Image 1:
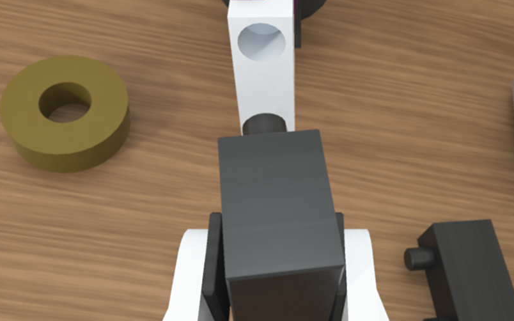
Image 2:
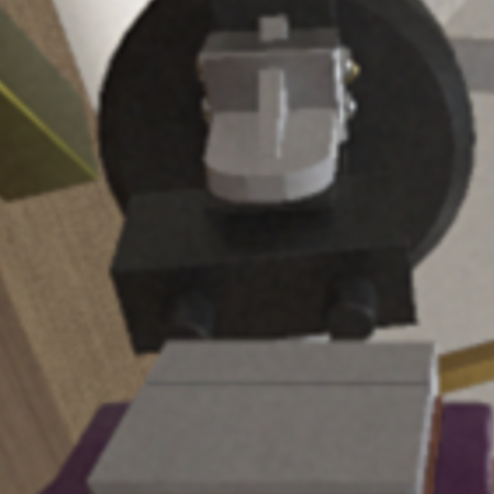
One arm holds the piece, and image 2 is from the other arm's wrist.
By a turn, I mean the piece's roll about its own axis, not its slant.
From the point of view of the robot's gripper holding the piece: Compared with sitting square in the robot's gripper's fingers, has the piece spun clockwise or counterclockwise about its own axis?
clockwise
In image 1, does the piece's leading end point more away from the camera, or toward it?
away
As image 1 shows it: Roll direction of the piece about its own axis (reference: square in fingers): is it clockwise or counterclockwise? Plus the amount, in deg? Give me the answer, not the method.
clockwise, 3°
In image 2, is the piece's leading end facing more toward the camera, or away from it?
toward
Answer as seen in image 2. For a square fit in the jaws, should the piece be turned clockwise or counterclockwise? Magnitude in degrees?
clockwise, 3°
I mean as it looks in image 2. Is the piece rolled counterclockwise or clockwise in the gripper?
counterclockwise
